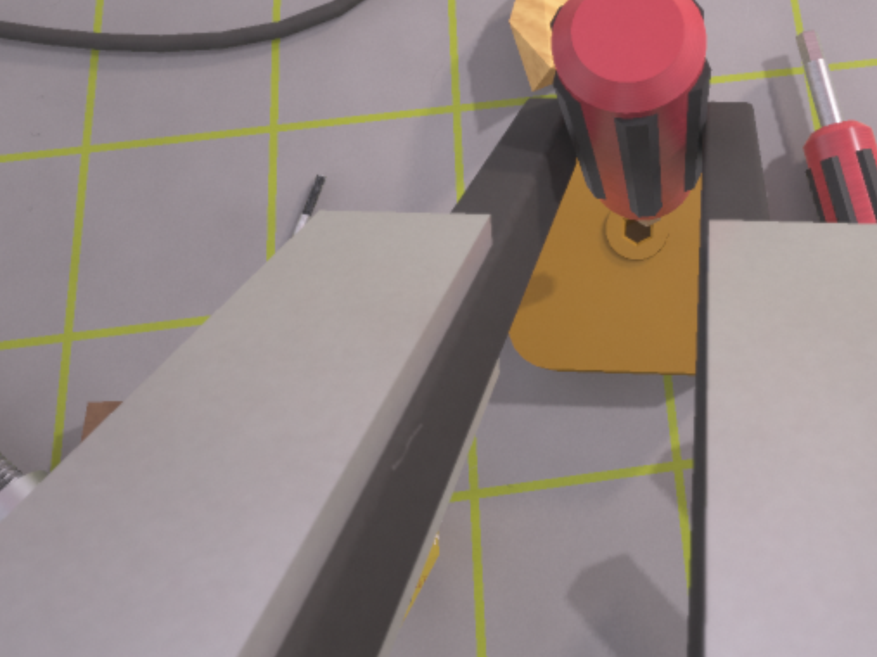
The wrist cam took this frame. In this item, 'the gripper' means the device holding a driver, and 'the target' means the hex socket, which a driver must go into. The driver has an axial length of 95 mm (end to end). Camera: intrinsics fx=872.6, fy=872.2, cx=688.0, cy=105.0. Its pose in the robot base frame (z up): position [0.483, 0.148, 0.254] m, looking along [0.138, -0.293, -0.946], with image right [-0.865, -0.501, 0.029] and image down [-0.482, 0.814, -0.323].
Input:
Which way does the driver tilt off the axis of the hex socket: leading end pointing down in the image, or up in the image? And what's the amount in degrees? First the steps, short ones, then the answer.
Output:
Leading end at (647,211)
50 mm back along its center line: (640,142)
If it were straight, that would be at (643,153)
The difference has a component of 11.4 px up in the image
At about 5.4 px/mm, that's 11.4 / 5.4 = 2.1 mm
Its rear end leans asin(2.1 / 50) = 2° that way, so its leading end points down in the image
Answer: 2° down
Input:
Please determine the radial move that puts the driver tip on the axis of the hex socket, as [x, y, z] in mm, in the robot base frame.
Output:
[4.0, -0.4, 0.0]
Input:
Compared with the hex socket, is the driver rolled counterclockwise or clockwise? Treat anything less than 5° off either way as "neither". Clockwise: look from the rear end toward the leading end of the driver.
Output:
neither
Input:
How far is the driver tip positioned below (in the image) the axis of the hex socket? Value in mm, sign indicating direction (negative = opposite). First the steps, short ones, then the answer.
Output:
Leading end at (647,211), hex socket at (637,228)
Gap along the axis ≈ 32.2 mm
Pushed straight in, it lands at (649,237)
Its miss has a component of 8.8 px down in the image
Scale that way ≈ 3.72 px/mm
Offset = 8.8 / 3.72 = 2.4 mm
Answer: 2.4
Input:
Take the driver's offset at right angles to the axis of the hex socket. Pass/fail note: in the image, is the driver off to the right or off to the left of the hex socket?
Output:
Off to the right
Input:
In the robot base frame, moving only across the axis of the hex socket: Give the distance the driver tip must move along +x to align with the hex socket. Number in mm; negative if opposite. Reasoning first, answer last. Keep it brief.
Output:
Move right ≈ -3.3 mm, along [-0.87, -0.50, 0.00]
Move down in the image ≈ -2.4 mm, along [-0.50, 0.87, 0.00]
x: -3.3 × -0.87 + -2.4 × -0.5 = 4.1 mm
Answer: 4.1
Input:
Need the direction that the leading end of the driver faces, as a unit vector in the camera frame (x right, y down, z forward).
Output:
[-0.02, 0.36, 0.93]
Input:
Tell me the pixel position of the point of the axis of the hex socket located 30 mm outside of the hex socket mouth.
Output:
(634,203)
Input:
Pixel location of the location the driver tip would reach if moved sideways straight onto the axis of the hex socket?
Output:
(633,201)
